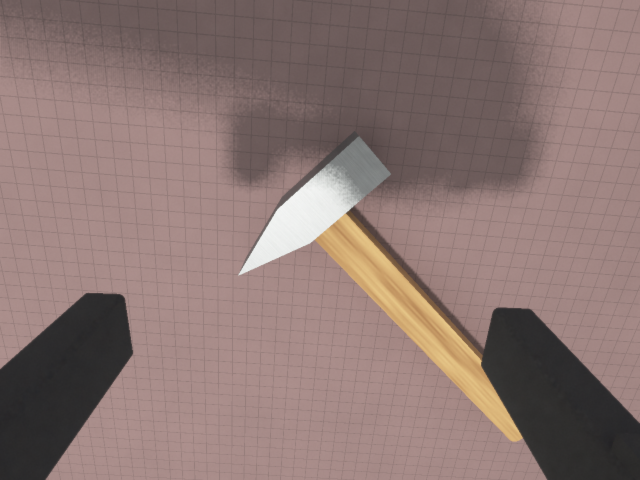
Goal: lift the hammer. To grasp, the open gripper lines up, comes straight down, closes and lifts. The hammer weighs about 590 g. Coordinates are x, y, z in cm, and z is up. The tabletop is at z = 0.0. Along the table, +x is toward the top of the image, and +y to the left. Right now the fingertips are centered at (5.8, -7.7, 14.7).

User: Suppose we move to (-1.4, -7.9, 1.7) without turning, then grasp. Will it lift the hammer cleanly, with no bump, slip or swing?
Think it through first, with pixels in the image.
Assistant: Open fingertips: (237, 308) and (397, 314)
Their height above the table: 1.7 cm
Way in: a finger hits the hammer at (398, 325).
Answer: No
